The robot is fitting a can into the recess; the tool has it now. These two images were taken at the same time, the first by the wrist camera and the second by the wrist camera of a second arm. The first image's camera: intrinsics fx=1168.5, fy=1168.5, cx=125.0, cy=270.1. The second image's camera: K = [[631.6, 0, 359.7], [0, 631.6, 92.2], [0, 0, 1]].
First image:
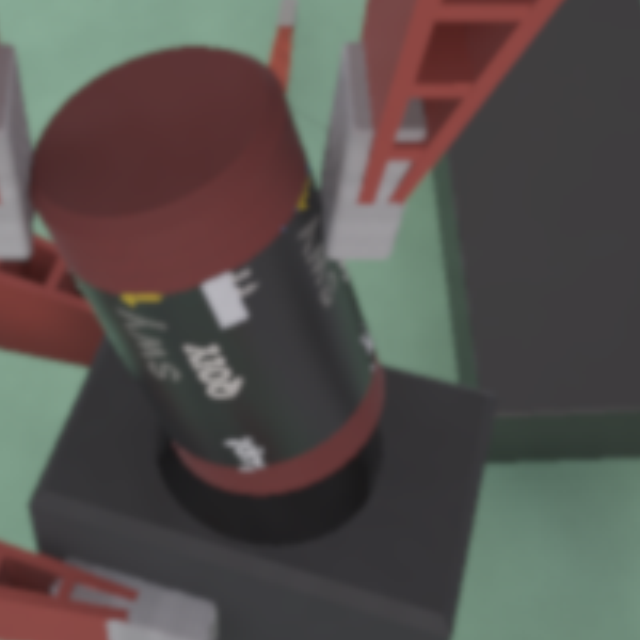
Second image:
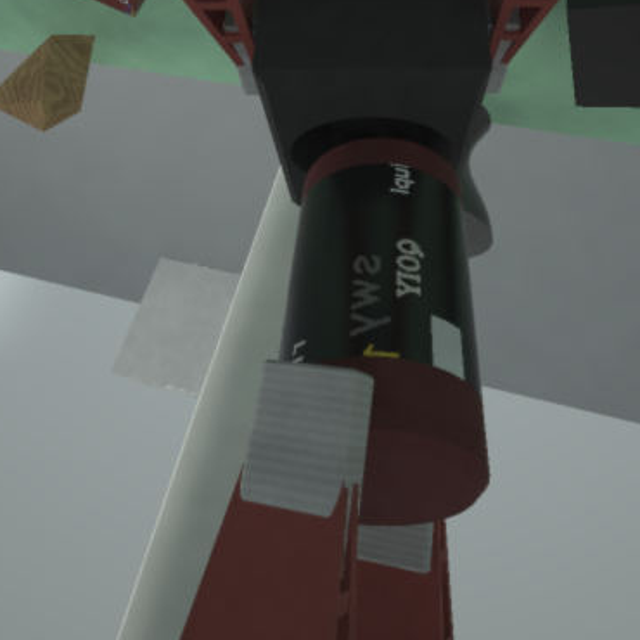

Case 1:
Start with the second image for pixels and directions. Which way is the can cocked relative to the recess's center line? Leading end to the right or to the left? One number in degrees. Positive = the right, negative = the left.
2
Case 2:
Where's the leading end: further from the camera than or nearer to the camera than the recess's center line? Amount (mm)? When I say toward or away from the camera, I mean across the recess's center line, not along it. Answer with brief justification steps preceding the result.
The second image: leading end at [382, 188], recess at [371, 155]
The first image: leading end at [277, 404], recess at [267, 440]
Let g be the gap along the axis, d the offset away from the second image's camera, and s the offset to the right in the second image
s ≈ 2.4 mm
In the second image it looks 7.6 mm out along the axis: 0.91 g + 0.43 d = 7.6
In the first image it looks 0.9 mm across the axis (right is positive): 0.99 d + 0.16 s = 0.9
Solving: g = 8.1 mm, d = 0.5 mm
Final answer: further, 0.5 mm
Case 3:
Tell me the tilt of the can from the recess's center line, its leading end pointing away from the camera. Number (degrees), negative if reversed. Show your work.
If it were straight, the can would be seen about 68° from end-on
It's seen about 48° from end-on
Its tail end leans 68 - 48 = 20° nearer to the camera, so its leading end points further from the camera
Final answer: 20
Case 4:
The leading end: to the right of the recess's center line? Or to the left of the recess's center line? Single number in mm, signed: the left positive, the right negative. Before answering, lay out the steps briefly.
Leading end at [382, 188], recess at [371, 155]
Gap along the axis ≈ 8.1 mm
Pushed straight in, it lands at [381, 156]
Its miss has a component of 10.0 px to the right
Scale that way ≈ 4.13 px/mm
Offset = 10.0 / 4.13 = 2.4 mm
Final answer: -2.4
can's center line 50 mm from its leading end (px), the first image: [180, 198]
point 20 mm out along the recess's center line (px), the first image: [275, 375]
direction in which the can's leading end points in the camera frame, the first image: [0.36, 0.65, 0.67]
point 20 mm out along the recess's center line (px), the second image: [372, 236]
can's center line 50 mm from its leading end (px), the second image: [376, 403]
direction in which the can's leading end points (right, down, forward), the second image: [0.05, -0.64, 0.77]
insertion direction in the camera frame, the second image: [0.00, -0.86, 0.51]
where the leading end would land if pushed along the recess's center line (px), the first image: [274, 430]
